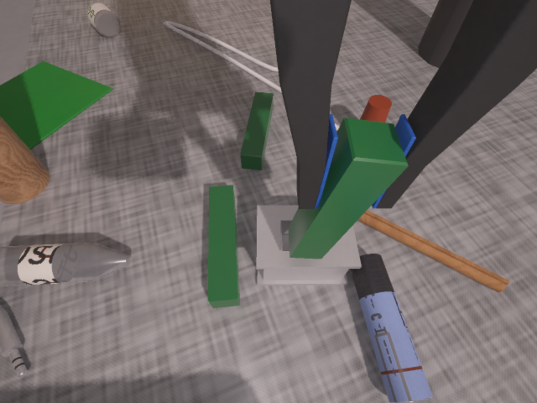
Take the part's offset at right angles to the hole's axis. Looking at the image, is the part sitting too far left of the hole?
No
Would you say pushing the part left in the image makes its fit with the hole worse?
No
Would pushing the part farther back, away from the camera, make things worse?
No
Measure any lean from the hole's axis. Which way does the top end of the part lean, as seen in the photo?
Right
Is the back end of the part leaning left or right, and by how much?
Right, 9°
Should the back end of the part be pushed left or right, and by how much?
Left, 9°
